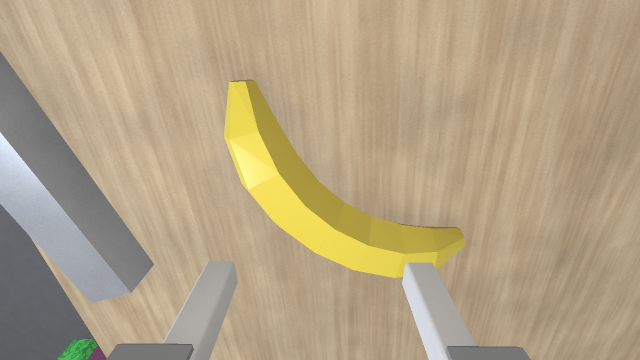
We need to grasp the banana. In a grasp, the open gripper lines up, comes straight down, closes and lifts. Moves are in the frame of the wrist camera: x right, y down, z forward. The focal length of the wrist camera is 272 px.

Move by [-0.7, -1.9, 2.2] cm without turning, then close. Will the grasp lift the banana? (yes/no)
no

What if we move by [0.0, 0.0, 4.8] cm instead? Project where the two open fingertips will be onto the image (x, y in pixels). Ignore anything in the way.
[260, 246] and [379, 246]

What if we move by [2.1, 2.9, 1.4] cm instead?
[290, 323] and [439, 325]
